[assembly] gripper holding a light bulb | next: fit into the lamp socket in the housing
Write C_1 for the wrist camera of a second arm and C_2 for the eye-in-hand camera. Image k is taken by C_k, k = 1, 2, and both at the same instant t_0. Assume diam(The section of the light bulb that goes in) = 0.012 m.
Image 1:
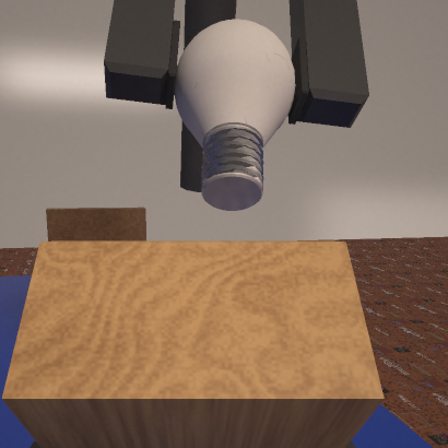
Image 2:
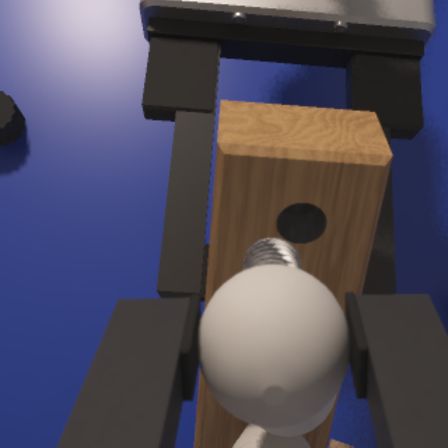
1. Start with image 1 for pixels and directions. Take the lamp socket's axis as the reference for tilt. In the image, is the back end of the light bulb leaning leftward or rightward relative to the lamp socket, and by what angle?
Rightward, 3°
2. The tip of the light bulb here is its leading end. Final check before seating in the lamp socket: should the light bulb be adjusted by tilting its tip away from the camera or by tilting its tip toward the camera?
It should be adjusted by tilting its tip 11° toward the camera.
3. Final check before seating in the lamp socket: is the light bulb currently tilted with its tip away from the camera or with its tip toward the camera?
It is tilted with its tip 11° away from the camera.
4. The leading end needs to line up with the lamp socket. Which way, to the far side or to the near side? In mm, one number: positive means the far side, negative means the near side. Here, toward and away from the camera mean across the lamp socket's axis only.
+5.8
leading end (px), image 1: (232, 194)
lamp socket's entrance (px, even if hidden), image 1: (184, 311)
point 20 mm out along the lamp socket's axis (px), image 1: (185, 226)
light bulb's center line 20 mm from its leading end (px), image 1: (233, 113)
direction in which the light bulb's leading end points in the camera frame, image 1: [-0.05, 0.91, -0.40]
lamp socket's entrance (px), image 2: (301, 223)
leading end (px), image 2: (272, 262)
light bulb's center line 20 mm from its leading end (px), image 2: (273, 318)
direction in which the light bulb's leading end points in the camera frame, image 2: [0.01, -0.26, 0.96]
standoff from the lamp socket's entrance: 22.3 mm
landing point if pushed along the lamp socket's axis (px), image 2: (268, 200)
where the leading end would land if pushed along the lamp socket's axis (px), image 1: (238, 290)
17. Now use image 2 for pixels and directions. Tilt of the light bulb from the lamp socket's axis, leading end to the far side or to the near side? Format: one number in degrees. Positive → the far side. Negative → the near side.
+12
